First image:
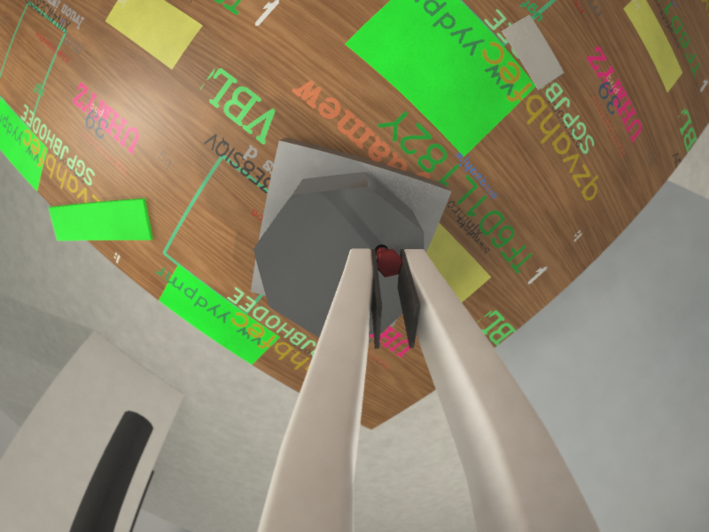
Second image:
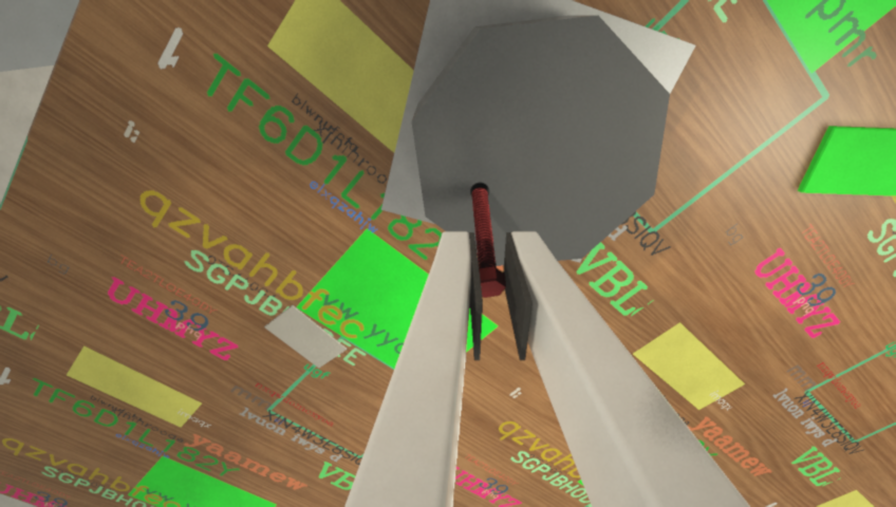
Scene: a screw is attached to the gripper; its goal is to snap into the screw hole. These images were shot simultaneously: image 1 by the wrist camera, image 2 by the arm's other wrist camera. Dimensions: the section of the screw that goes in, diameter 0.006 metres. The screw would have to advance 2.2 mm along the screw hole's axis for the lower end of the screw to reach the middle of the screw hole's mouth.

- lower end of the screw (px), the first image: (382, 253)
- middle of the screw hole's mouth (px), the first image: (381, 251)
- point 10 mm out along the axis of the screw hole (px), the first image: (383, 260)
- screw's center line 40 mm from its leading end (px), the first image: (388, 262)
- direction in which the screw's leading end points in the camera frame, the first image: [0.02, -0.13, 0.99]
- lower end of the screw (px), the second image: (479, 193)
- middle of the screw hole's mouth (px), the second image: (479, 191)
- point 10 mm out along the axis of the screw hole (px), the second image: (481, 202)
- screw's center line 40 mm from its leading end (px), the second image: (489, 282)
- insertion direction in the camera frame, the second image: [0.00, -0.50, 0.87]
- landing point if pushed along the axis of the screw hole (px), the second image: (479, 191)
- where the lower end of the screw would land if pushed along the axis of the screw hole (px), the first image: (382, 251)
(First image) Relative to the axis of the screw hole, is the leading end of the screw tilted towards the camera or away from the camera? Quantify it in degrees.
away, 20.4°
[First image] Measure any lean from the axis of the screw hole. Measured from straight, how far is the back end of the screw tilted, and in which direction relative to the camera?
20.4°, toward the camera
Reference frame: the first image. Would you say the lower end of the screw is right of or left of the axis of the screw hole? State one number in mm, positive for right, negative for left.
0
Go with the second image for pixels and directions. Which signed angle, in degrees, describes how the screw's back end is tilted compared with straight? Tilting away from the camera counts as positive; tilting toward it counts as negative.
+20.4°
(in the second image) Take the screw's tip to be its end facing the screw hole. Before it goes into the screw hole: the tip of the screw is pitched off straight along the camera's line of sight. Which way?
Toward the lens
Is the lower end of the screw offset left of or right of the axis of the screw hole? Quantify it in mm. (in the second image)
0 mm
